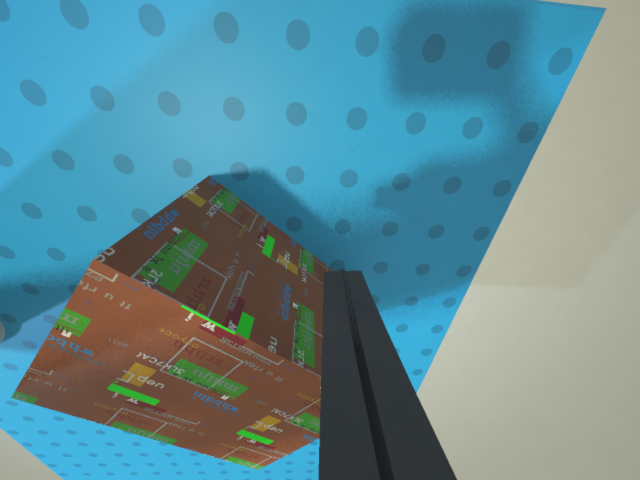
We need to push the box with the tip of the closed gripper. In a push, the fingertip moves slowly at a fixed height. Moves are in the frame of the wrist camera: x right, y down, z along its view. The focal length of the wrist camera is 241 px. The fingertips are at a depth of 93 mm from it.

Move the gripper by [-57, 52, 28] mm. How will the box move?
It slides along with almost no turn.

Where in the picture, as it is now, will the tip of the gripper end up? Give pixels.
[222, 376]

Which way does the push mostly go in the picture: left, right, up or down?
left

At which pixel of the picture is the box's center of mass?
[233, 323]

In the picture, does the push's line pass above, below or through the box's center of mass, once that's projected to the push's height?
Through it
